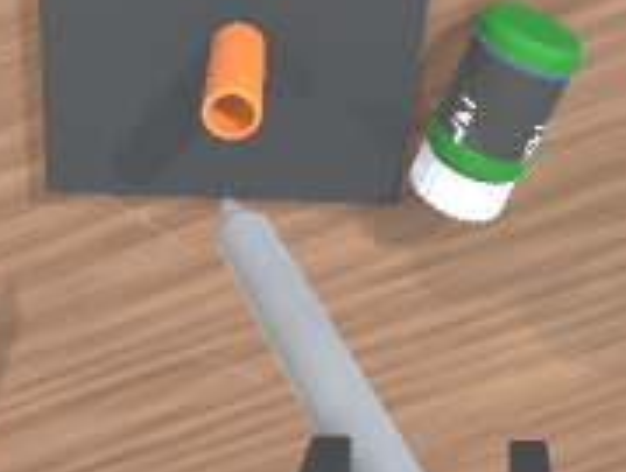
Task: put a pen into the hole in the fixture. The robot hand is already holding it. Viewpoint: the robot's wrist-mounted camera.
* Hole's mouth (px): (231, 114)
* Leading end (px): (221, 195)
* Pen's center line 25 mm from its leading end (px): (266, 274)
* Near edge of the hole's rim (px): (233, 94)
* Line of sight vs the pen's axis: 39 deg
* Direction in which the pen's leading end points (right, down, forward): [-0.52, -0.48, 0.70]
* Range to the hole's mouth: 23.5 cm
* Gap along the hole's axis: 38.3 mm
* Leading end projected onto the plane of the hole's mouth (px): (231, 101)
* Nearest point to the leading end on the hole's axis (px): (221, 210)

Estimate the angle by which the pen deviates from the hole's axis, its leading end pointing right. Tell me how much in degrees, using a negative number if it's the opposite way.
-21

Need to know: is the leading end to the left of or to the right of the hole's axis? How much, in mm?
Left, 0.4 mm

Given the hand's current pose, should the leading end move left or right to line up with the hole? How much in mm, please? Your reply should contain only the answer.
Right, 0.4 mm

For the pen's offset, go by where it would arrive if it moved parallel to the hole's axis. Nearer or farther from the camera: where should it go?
farther

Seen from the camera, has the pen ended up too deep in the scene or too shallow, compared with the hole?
Too shallow
